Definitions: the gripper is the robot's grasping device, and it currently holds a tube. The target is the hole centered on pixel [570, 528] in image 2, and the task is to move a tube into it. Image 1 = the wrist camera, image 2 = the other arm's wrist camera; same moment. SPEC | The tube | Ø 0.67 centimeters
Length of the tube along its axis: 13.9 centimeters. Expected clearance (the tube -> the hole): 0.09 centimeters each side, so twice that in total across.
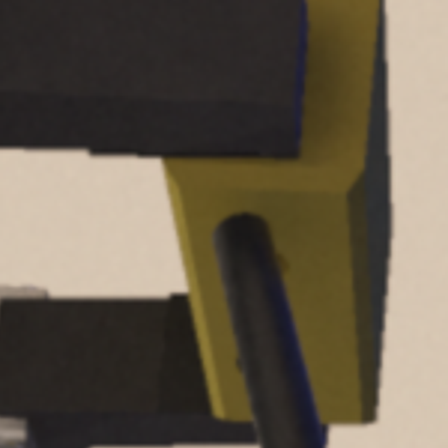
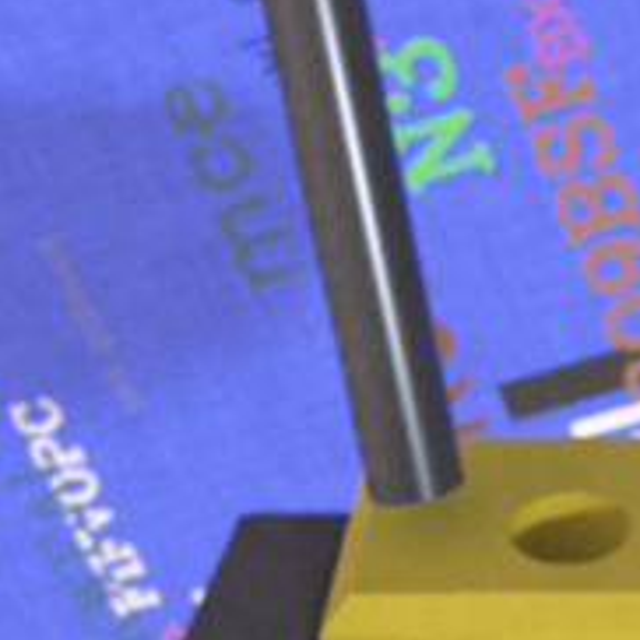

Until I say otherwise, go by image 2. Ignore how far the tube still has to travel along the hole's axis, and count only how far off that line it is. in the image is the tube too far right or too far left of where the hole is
too far left
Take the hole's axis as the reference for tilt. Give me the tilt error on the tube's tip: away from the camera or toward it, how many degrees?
Toward the camera, 17°
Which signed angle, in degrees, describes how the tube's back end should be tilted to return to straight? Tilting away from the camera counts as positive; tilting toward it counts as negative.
-17°
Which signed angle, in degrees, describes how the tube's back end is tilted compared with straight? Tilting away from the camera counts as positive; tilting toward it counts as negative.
+17°
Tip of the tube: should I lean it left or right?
Left.
